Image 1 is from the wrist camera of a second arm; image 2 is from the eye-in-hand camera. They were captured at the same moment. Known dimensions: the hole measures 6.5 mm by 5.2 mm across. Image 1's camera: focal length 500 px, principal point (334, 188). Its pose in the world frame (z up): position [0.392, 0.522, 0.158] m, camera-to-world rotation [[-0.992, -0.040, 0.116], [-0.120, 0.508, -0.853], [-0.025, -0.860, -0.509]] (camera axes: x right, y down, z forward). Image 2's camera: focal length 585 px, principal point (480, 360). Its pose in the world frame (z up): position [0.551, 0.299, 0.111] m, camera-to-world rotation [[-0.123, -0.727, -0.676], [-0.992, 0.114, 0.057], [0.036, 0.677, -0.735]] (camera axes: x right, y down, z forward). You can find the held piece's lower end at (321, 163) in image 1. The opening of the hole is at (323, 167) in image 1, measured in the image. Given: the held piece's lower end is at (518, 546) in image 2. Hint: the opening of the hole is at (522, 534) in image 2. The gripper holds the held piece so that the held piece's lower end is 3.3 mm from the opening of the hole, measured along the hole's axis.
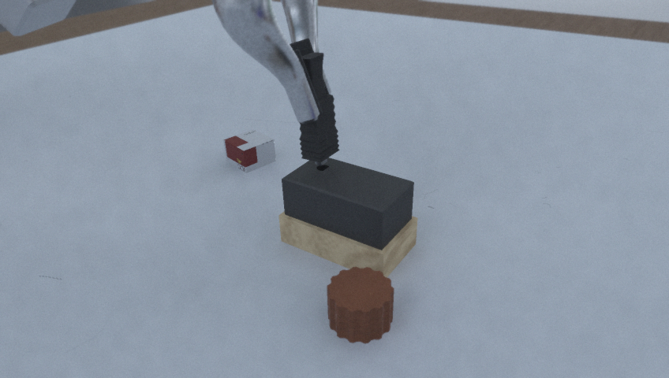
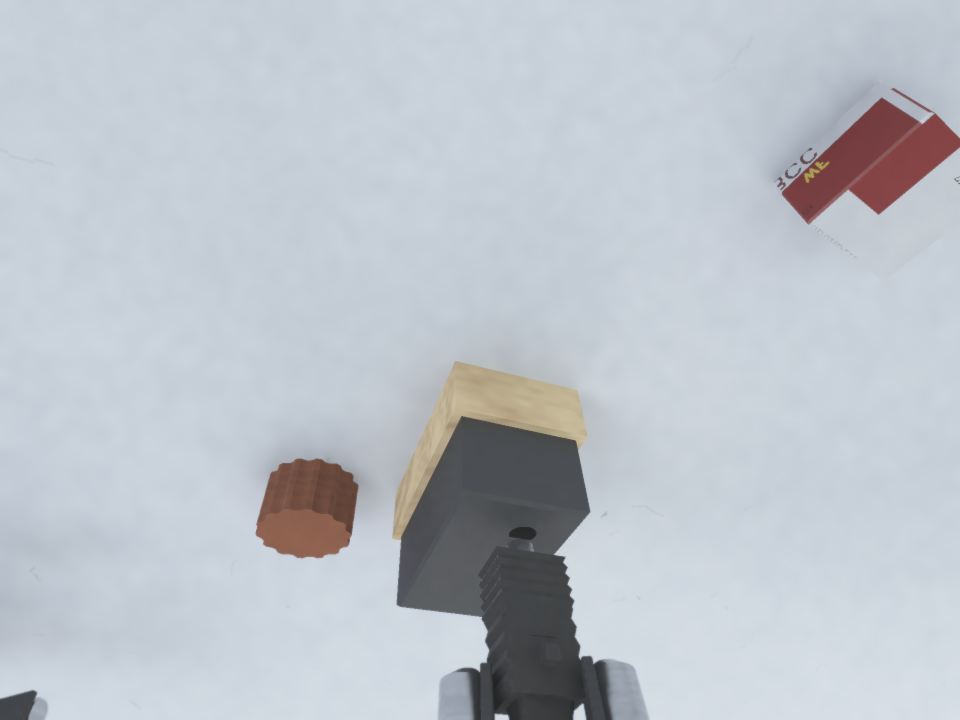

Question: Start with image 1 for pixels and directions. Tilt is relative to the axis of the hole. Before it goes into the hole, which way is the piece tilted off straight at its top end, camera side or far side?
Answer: Far side
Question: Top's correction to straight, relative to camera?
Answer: 3° toward the camera.
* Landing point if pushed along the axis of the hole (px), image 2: (517, 533)
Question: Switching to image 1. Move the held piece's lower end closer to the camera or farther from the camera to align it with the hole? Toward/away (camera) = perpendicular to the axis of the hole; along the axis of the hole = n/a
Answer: Farther
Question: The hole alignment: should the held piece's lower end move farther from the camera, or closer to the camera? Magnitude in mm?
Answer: Farther, 1.0 mm
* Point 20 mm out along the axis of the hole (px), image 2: (531, 620)
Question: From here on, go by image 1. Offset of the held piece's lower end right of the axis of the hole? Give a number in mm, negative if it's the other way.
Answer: -0.6
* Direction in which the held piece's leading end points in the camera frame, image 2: [-0.07, -0.63, 0.77]
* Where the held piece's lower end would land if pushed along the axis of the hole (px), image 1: (321, 168)
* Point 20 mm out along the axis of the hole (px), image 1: (321, 131)
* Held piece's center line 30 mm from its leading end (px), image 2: (537, 685)
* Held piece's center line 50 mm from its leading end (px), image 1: (312, 63)
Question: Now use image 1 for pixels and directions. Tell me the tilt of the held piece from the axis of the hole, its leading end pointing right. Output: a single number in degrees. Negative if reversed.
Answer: 3
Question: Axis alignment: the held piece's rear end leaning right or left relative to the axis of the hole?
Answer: Left
